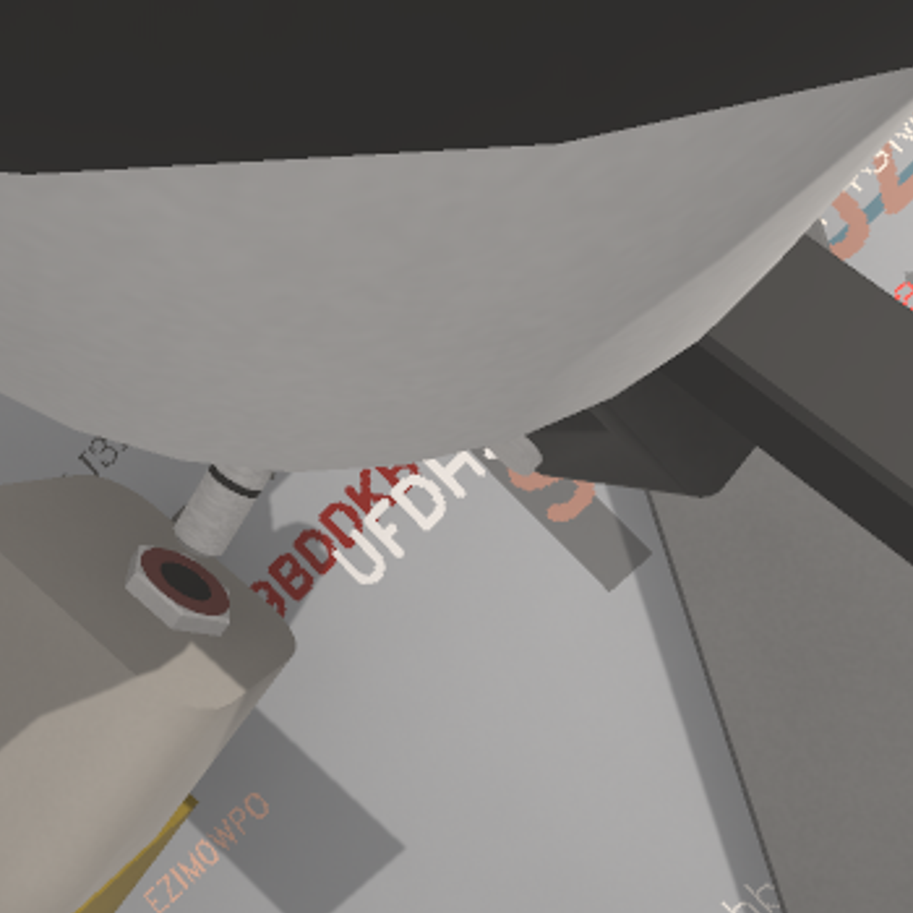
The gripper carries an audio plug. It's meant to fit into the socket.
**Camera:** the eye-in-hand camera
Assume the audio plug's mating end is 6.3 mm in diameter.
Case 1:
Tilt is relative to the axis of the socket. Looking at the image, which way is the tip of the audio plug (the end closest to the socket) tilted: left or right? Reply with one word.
right
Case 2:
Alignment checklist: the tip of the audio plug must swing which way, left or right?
left
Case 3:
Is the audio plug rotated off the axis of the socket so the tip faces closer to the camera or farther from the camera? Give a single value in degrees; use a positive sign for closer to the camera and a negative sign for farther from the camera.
1
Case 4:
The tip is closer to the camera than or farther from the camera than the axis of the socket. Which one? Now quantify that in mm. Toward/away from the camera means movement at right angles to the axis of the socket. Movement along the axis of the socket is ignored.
closer, 1.8 mm
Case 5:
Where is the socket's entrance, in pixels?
[185, 581]
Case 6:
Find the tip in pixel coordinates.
[194, 546]
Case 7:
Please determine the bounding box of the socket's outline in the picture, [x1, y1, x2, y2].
[159, 562, 211, 601]
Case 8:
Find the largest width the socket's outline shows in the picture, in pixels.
59 px
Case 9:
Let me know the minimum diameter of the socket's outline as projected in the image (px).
26 px
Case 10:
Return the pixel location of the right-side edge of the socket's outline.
[210, 597]
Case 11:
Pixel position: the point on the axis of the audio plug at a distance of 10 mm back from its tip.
[238, 474]
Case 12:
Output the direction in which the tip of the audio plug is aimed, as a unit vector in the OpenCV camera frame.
[-0.53, 0.82, 0.21]
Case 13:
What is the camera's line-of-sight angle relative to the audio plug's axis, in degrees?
68°
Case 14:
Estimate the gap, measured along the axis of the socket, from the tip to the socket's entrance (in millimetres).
5.1 mm
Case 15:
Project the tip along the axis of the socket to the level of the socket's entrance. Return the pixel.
[171, 579]
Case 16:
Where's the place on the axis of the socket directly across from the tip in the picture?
[209, 548]
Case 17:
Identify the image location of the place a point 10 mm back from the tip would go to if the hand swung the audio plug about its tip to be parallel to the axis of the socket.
[242, 477]
